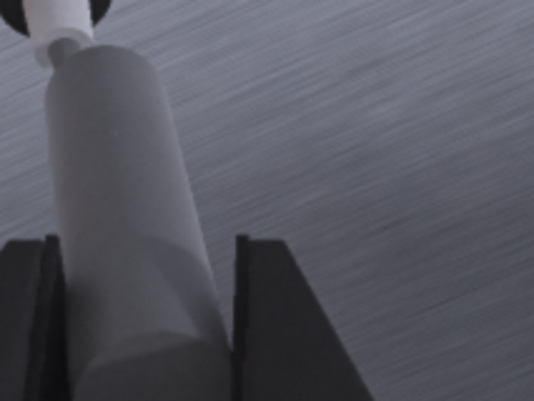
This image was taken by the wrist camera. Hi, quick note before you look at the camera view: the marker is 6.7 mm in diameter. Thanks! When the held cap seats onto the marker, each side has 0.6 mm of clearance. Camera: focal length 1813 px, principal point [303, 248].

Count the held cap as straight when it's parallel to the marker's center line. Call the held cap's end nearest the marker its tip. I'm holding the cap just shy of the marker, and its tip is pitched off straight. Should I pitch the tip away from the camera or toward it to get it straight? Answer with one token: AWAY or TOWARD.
TOWARD
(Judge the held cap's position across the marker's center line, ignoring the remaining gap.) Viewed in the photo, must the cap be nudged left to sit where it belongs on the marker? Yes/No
Yes
